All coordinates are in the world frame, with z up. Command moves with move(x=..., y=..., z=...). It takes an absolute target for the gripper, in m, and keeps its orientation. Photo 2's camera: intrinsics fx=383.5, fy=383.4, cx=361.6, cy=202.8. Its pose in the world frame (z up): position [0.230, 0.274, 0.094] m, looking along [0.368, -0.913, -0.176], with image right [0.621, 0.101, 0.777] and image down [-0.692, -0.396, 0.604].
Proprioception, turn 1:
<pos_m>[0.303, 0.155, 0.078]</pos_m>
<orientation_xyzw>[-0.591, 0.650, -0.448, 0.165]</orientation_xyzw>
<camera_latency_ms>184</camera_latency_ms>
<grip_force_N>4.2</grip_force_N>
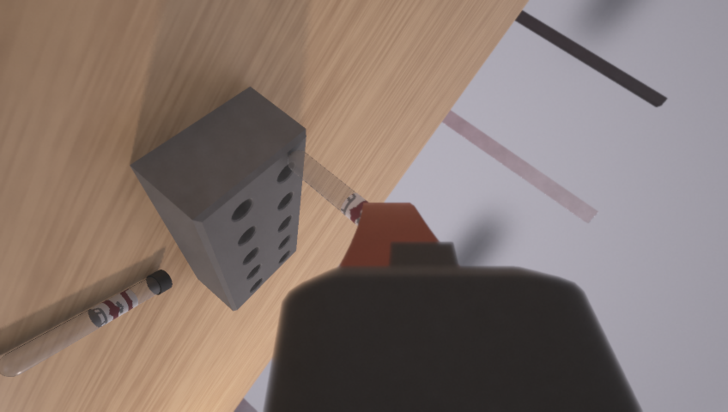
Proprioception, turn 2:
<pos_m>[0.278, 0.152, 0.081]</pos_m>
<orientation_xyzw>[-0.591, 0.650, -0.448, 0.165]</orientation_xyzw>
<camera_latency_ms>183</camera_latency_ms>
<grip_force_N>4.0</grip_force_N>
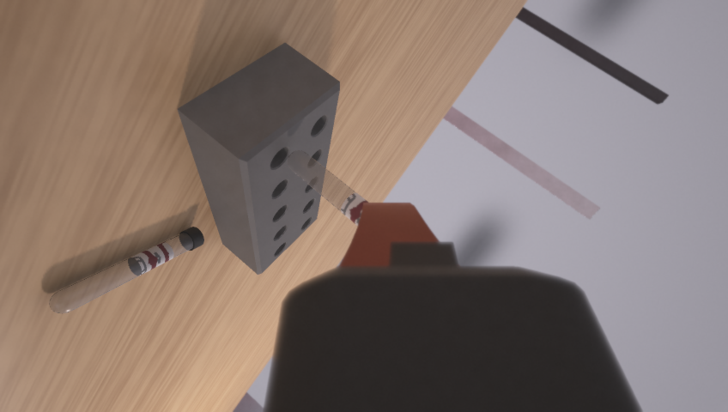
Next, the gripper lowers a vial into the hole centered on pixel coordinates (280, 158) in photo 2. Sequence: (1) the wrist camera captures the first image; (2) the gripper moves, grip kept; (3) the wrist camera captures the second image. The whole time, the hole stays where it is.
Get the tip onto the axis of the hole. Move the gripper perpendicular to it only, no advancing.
move(x=0.275, y=0.149, z=0.081)

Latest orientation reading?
[-0.591, 0.650, -0.448, 0.165]

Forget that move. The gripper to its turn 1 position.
move(x=0.303, y=0.155, z=0.078)

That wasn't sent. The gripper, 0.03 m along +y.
move(x=0.278, y=0.182, z=0.081)
